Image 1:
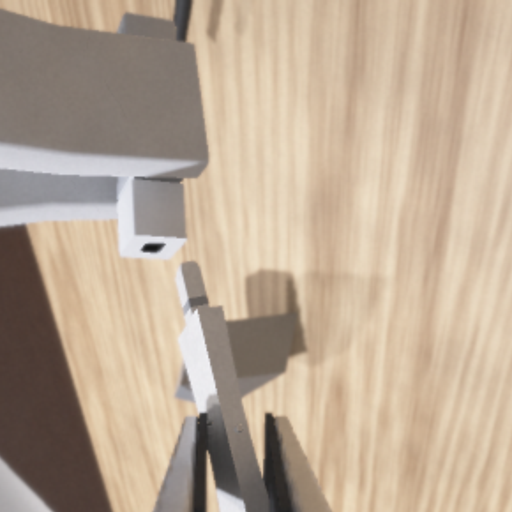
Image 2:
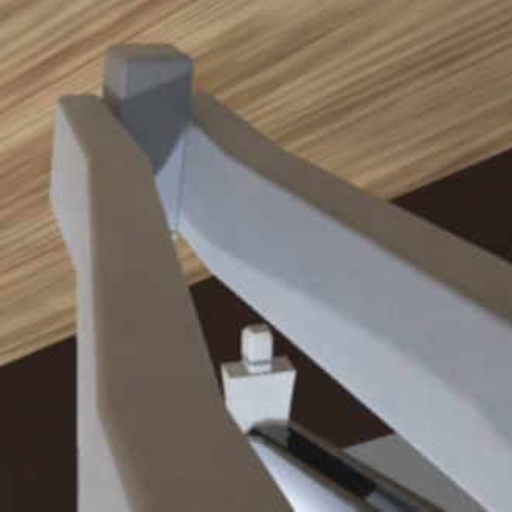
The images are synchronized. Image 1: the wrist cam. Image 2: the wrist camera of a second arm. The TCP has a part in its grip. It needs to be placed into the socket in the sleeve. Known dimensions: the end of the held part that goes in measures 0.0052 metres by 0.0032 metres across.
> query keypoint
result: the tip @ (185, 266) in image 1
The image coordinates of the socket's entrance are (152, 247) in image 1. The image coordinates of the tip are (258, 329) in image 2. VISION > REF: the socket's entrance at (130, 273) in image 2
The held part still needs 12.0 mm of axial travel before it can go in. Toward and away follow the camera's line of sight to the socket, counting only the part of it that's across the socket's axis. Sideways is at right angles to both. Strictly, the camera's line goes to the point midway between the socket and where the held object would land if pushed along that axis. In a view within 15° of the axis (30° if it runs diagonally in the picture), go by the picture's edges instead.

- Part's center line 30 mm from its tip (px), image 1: (228, 442)
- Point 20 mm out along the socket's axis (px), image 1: (157, 347)
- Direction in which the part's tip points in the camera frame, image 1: [-0.23, -0.95, 0.21]
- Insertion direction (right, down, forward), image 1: [-0.06, -0.99, 0.11]
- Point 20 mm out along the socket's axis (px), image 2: (122, 361)
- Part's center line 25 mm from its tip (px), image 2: (256, 421)
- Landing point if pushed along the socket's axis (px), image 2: (266, 274)
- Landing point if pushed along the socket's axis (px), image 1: (181, 195)
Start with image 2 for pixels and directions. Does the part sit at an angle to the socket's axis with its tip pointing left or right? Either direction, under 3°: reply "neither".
Left
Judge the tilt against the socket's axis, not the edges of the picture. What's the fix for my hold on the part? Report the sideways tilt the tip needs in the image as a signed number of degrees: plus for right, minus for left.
5°
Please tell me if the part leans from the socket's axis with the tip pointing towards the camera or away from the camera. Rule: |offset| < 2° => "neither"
Towards
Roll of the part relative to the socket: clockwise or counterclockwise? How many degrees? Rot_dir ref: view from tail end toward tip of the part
Counterclockwise, 3°
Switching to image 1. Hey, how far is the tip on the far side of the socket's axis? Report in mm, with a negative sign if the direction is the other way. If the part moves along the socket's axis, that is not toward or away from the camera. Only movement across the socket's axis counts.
-25.1
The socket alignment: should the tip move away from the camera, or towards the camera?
Away
